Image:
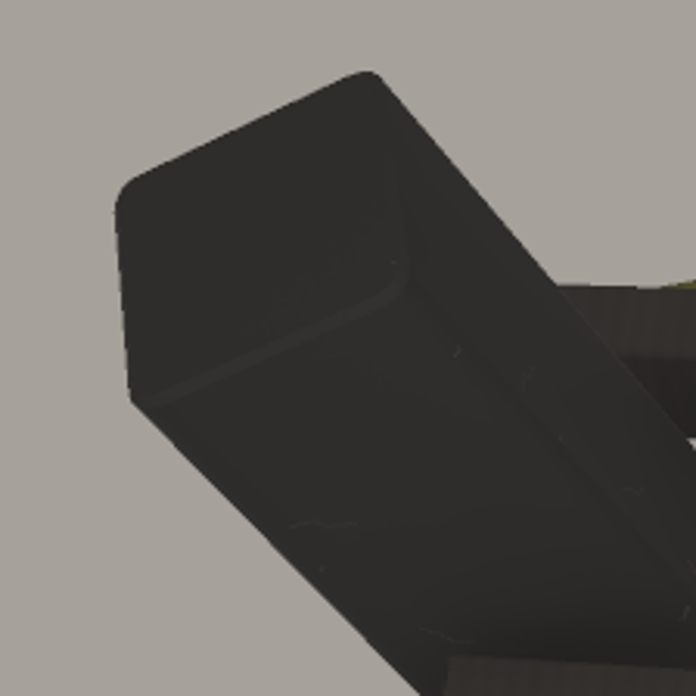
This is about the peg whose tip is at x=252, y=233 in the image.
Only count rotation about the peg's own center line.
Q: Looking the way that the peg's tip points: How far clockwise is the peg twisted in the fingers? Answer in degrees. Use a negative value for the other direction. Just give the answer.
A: 18
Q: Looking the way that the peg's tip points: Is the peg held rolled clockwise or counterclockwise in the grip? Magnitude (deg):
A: clockwise, 18°
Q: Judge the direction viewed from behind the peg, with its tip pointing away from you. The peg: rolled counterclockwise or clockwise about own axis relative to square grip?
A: clockwise
